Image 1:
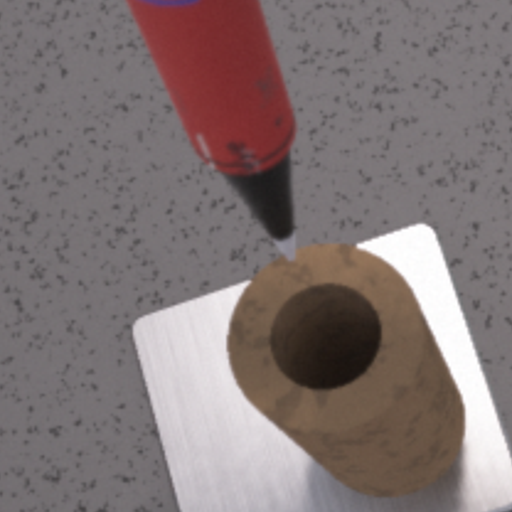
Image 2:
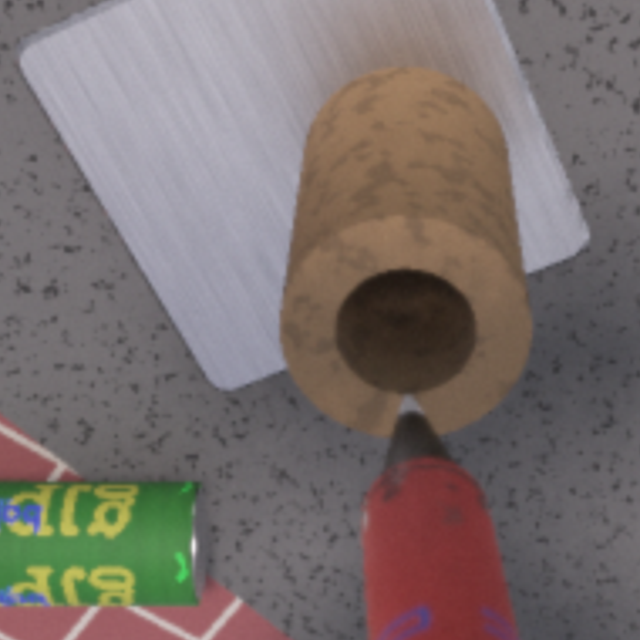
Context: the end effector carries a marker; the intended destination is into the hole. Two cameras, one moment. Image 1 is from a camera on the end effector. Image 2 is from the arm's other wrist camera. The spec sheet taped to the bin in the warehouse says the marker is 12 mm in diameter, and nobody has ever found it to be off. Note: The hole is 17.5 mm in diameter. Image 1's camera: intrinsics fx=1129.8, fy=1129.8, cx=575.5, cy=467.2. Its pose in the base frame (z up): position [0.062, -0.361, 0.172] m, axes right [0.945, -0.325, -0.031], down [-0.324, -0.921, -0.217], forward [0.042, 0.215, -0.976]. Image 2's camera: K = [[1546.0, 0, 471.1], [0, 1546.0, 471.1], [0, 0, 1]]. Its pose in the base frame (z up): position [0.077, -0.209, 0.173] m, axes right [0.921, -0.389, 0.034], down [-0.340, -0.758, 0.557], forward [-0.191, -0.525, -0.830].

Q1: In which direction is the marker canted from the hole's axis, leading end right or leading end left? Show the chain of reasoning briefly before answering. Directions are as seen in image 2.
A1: Leading end at (408, 400)
30 mm back along its center line: (426, 528)
If it were straight, that would be at (408, 567)
The difference has a component of 18.3 px right
At about 10.79 px/mm, that's 18.3 / 10.79 = 1.7 mm
Its rear end leans asin(1.7 / 30) = 3° that way, so its leading end points left
Answer: Left
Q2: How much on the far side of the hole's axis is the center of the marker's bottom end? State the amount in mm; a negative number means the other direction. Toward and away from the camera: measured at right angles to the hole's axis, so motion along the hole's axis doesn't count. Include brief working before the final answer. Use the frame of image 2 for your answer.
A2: Image 2: leading end at (408, 400), hole at (405, 332)
Image 1: leading end at (291, 256), hole at (325, 336)
Let g be the gap along the axis, d the offset away from image 2's camera, and s the offset to the right in image 2
s ≈ 0.3 mm
In image 2 it looks 7.4 mm out along the axis: 0.48 g + 0.88 d = 7.4
In image 1 it looks 11.3 mm out along the axis: 0.4 g - 0.67 d - 0.62 s = 11.3
Solving: g = 22.4 mm, d = -3.8 mm
Answer: -3.8
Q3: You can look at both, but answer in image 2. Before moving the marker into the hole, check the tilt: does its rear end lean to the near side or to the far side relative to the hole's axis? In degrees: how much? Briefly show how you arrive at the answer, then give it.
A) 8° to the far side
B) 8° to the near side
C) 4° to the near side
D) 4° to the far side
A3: If it were straight, the marker would be seen about 31° from end-on
It's seen about 23° from end-on
Its rear end leans 31 - 23 = 8° to the near side, so its leading end points to the far side
Answer: B
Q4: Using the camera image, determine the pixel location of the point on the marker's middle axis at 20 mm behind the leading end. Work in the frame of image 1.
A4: (258, 169)
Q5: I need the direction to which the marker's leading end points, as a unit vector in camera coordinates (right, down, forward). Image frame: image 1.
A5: [-0.04, 0.35, 0.94]
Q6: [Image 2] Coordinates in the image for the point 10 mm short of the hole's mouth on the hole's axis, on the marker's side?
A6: (405, 373)
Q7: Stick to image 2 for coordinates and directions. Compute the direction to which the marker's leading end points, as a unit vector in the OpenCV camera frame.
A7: [-0.09, -0.43, 0.90]
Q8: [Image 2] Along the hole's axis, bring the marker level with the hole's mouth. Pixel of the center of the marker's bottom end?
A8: (408, 305)
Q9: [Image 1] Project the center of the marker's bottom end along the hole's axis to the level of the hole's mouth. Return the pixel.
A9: (330, 313)
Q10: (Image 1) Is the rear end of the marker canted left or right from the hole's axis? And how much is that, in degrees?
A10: 4° right
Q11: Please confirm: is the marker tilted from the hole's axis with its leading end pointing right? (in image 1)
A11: No
